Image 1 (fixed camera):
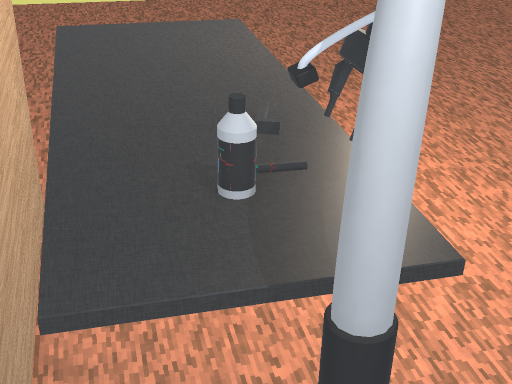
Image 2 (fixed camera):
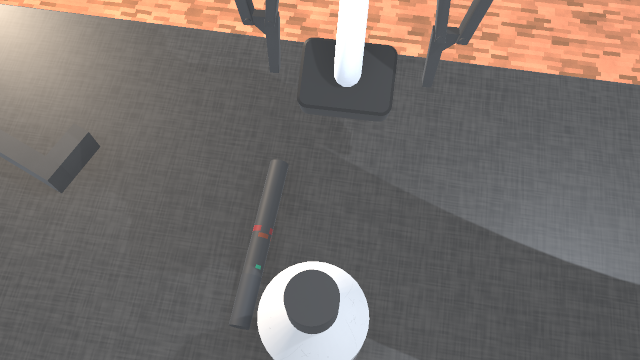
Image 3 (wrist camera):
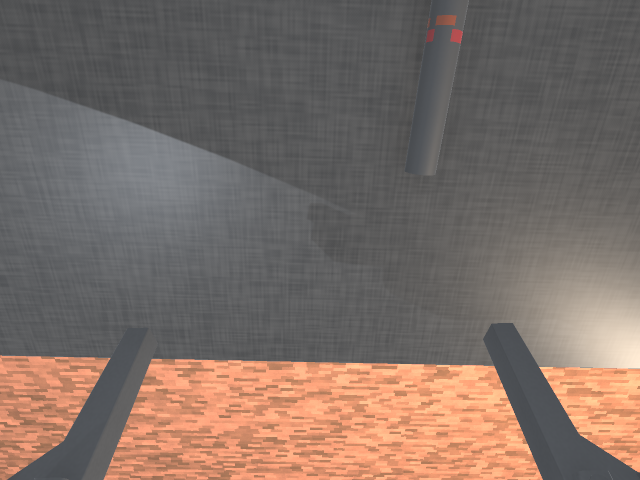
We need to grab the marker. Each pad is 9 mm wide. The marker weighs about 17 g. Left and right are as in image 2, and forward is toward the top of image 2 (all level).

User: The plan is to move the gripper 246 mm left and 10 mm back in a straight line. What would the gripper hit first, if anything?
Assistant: Nothing
